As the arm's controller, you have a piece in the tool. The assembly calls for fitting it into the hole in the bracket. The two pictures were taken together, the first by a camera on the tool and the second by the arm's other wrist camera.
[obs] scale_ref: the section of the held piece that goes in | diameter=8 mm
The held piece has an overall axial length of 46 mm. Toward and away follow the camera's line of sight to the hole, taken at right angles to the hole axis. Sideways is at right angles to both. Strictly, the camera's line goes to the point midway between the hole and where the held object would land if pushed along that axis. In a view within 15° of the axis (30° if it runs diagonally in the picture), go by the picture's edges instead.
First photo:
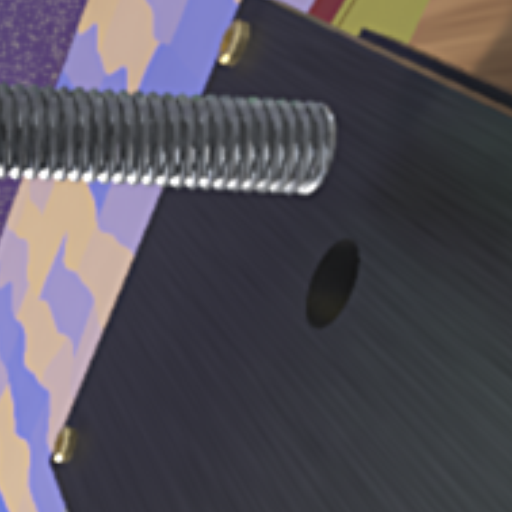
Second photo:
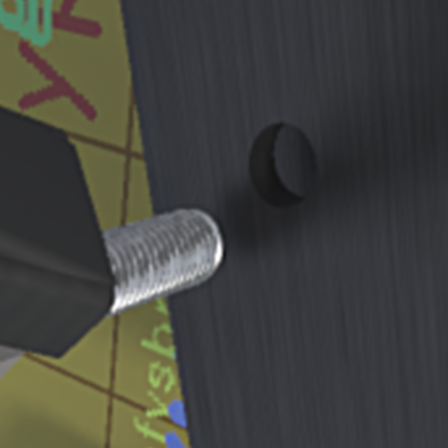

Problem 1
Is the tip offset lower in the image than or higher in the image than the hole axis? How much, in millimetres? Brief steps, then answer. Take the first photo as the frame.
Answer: Tip at (314, 148), hole at (331, 283)
Gap along the axis ≈ 4.3 mm
Pushed straight in, it lands at (357, 161)
Its miss has a component of 124.6 px up in the image
Scale that way ≈ 11.84 px/mm
Offset = 124.6 / 11.84 = 10.5 mm
Answer: higher, 10.5 mm
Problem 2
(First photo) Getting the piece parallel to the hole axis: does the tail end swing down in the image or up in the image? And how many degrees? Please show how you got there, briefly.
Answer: Tip at (314, 148)
20 mm back along its center line: (101, 136)
If it were straight, that would be at (108, 84)
The difference has a component of 51.8 px down in the image
At about 12.33 px/mm, that's 51.8 / 12.33 = 4.2 mm
Its tail end leans asin(4.2 / 20) = 12° that way, so its tip points up in the image
Answer: up, 12°
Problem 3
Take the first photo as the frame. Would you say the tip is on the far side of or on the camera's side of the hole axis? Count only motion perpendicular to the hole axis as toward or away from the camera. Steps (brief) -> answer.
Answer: The first photo: tip at (314, 148), hole at (331, 283)
The second photo: tip at (190, 246), hole at (281, 166)
Let g be the gap along the axis, d the offset away from the first photo's camera, and s the offset downward in the first photo
s ≈ -10.5 mm
In the first photo it looks 5.6 mm out along the axis: 0.89 g + 0.45 d + 0.02 s = 5.6
In the second photo it looks 4.0 mm across the axis (down is positive): 1.0 d + 0.04 s = 4.0
Solving: g = 4.3 mm, d = 4.4 mm
Answer: far side
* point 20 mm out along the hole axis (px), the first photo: (126, 224)
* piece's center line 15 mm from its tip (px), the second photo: (116, 270)
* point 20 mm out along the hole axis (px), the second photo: (152, 220)
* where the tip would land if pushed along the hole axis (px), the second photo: (216, 235)
